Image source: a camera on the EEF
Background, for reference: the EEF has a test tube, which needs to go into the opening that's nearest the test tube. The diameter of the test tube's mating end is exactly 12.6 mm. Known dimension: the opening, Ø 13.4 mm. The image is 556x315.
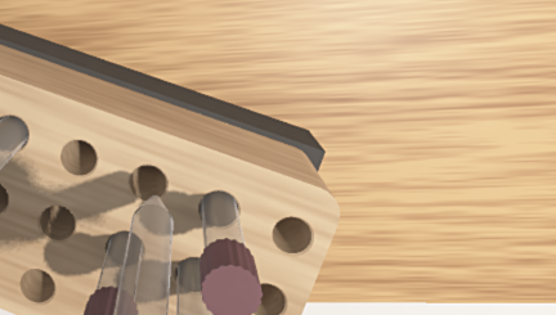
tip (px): (155, 199)
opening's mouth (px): (147, 183)
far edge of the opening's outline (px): (145, 201)
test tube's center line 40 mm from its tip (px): (142, 300)
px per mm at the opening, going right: 2.8
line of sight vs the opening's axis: 25°
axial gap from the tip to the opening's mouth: 13 mm
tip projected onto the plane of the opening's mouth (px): (157, 181)
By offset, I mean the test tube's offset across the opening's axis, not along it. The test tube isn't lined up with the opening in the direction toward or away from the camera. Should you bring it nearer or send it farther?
Farther
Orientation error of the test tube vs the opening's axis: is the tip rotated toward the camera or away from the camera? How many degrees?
toward, 8°
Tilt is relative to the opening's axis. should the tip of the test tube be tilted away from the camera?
yes
